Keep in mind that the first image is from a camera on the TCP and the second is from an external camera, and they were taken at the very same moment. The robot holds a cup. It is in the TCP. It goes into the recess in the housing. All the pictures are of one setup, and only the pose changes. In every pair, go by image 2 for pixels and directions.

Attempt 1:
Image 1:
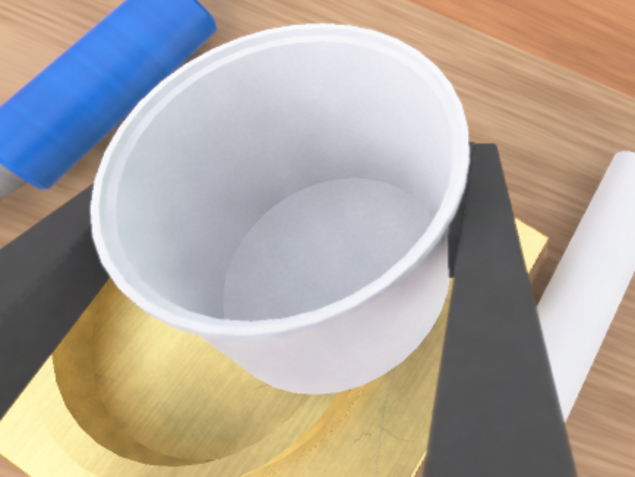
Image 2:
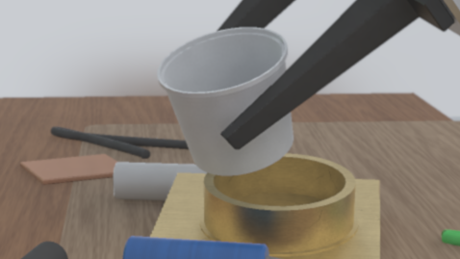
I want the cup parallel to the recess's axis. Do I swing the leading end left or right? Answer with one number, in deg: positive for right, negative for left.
-11.6
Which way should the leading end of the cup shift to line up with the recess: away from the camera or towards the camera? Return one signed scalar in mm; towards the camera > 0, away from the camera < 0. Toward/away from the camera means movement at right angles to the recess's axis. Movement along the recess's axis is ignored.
21.2
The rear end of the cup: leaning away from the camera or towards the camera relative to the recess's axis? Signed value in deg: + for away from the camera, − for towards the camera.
-11.2
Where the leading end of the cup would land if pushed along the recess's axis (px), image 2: (242, 161)
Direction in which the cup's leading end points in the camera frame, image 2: [0.24, 0.80, 0.55]

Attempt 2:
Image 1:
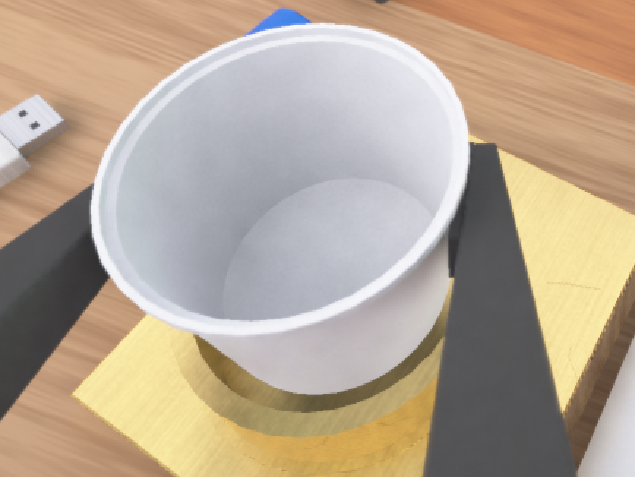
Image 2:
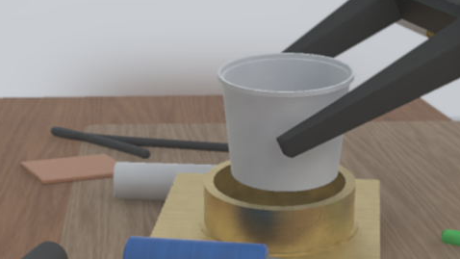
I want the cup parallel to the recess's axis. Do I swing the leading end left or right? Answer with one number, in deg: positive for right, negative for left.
-0.1
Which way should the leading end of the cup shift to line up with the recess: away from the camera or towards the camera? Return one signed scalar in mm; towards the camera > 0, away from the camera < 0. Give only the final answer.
3.1
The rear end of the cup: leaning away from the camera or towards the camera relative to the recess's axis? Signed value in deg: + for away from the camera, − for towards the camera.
0.0
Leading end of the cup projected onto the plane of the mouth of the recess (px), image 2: (284, 177)
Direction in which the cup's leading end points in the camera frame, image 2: [0.03, 0.91, 0.41]

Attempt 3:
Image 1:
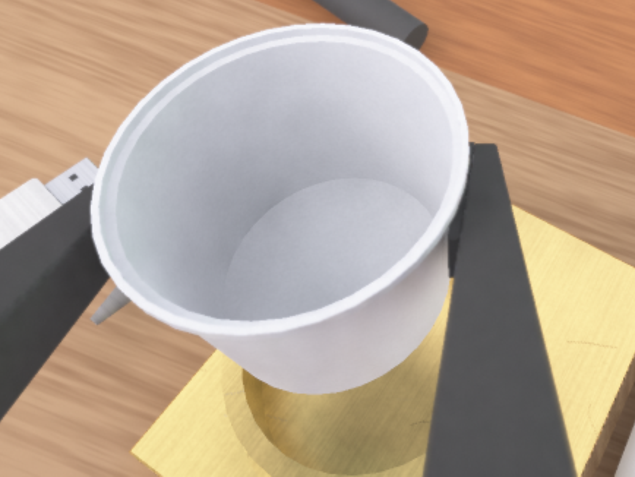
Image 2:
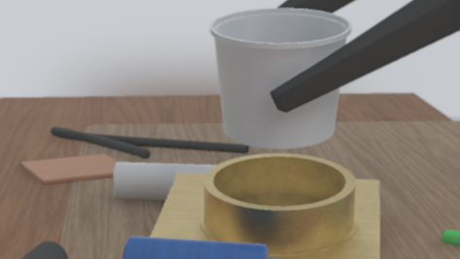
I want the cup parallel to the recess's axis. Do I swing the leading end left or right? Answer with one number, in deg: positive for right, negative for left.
0.1
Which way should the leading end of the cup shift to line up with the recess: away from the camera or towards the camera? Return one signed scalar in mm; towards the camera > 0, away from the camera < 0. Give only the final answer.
-4.8
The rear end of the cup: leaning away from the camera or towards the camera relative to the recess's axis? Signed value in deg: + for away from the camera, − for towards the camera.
-0.2
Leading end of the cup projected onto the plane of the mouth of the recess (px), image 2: (277, 184)
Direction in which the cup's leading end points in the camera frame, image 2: [0.03, 0.91, 0.42]

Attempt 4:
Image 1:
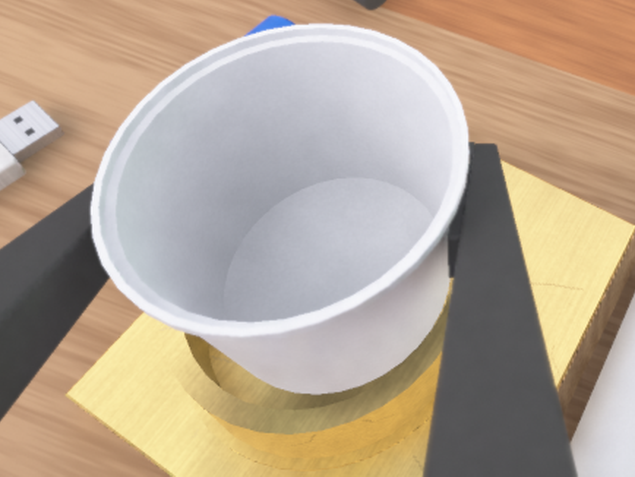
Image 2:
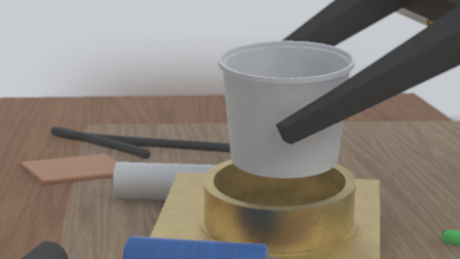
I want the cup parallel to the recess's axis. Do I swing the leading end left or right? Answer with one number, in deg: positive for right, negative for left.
0.2
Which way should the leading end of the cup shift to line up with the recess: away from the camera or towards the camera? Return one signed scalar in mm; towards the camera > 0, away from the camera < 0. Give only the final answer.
7.0
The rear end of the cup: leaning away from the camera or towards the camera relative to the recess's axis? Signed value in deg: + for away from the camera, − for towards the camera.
0.0
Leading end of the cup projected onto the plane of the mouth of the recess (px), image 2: (284, 174)
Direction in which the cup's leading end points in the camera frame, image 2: [0.03, 0.91, 0.41]

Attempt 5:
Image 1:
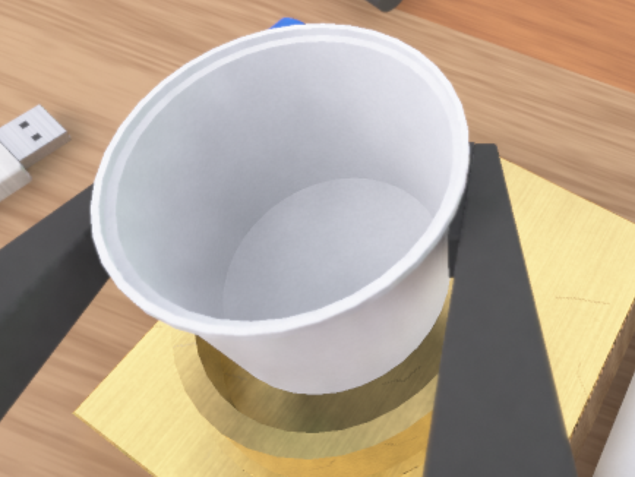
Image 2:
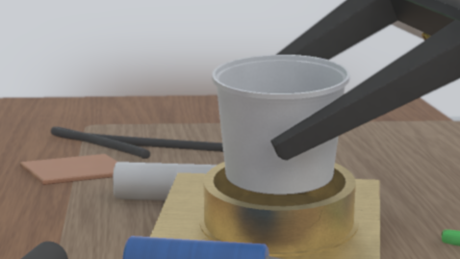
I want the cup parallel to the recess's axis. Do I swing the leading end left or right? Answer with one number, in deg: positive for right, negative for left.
0.0
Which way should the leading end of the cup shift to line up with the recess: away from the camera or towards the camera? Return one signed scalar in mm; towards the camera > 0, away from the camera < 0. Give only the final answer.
0.0
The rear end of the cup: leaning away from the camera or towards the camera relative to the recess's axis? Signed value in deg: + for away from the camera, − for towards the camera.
0.0
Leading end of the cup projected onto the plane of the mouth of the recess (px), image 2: (279, 180)
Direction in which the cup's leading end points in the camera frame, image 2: [0.03, 0.91, 0.41]
